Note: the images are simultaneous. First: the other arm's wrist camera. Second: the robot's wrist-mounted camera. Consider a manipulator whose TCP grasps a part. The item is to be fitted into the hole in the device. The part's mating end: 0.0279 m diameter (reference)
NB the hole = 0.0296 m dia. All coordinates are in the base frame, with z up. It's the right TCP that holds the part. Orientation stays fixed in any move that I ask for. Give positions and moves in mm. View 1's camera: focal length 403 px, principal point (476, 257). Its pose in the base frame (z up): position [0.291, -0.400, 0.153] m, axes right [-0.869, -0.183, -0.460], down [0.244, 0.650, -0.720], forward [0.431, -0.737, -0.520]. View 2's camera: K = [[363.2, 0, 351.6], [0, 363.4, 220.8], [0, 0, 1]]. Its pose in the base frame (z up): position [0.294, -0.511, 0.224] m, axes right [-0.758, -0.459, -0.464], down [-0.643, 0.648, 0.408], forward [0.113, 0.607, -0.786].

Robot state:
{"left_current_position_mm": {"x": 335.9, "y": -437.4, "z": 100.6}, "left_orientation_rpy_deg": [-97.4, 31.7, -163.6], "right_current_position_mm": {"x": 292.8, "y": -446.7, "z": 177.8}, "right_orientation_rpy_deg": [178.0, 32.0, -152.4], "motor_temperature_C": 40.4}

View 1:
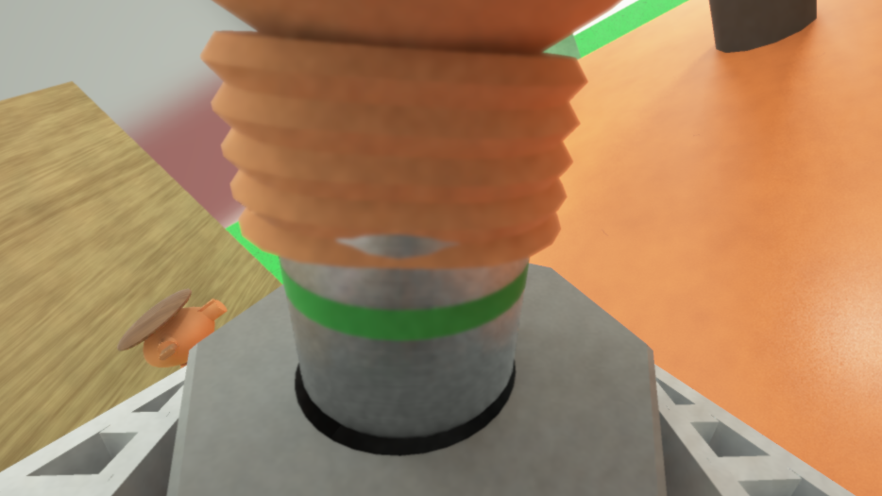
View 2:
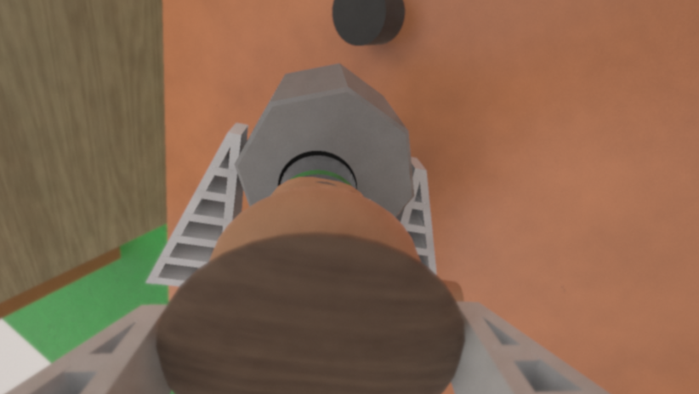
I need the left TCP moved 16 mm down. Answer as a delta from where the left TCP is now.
{"x": 0.0, "y": 0.0, "z": -16.0}

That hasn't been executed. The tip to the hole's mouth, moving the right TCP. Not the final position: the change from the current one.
{"x": 0.7, "y": 0.1, "z": -0.7}
